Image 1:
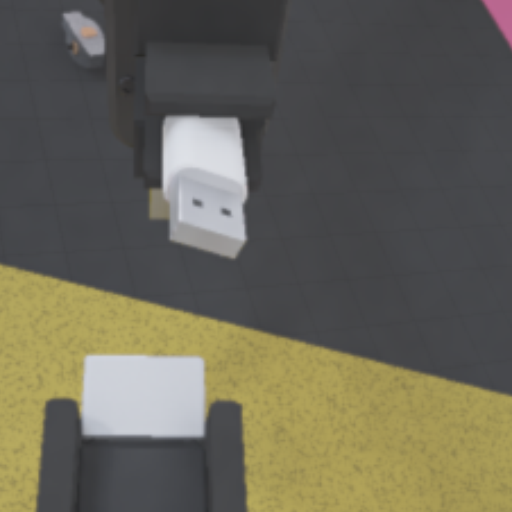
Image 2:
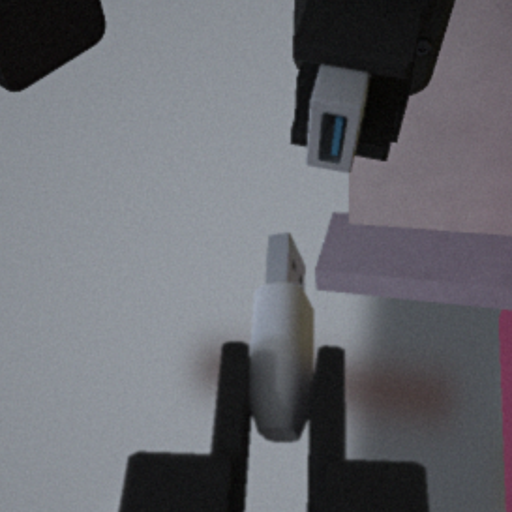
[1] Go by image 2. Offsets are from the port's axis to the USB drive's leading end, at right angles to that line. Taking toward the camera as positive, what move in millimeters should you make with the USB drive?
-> 10.6 mm
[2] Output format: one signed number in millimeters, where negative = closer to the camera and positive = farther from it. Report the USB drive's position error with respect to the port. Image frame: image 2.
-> 10.6
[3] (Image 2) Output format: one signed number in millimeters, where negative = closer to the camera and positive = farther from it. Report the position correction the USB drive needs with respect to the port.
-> -10.6
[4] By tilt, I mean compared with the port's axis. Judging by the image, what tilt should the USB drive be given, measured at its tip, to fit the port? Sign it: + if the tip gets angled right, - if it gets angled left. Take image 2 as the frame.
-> 10°
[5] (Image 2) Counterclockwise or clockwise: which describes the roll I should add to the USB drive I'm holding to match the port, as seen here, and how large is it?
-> Clockwise, 18°.
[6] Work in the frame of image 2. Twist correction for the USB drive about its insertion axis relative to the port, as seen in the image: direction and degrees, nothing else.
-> clockwise 18°
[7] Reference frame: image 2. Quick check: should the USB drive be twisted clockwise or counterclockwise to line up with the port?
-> clockwise
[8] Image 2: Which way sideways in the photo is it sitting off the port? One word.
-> left
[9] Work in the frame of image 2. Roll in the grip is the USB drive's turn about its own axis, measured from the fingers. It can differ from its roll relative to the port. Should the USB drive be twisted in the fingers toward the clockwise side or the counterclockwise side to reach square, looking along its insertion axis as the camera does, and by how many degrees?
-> the clockwise side, 18 degrees
